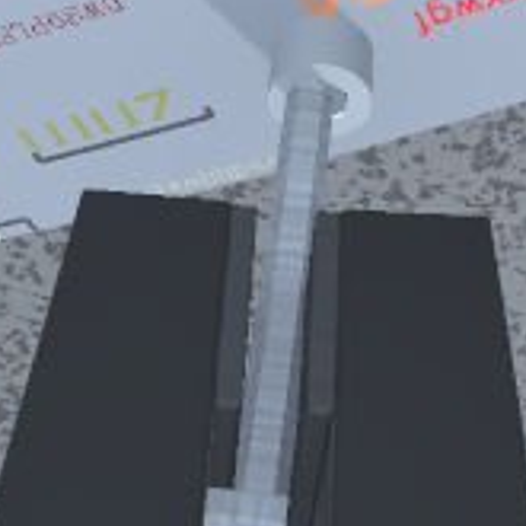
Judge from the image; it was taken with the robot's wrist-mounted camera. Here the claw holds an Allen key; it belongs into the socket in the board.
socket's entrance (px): (319, 101)
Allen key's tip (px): (310, 93)
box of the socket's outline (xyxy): [293, 82, 345, 120]
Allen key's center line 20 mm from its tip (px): (281, 322)
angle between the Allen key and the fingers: 4°

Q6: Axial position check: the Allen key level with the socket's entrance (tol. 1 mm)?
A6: yes
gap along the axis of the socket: 0.2 mm
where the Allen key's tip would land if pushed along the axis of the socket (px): (310, 91)

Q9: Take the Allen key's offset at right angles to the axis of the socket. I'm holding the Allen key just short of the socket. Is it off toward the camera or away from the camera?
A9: It's off toward the camera.

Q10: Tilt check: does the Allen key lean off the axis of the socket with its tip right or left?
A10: right
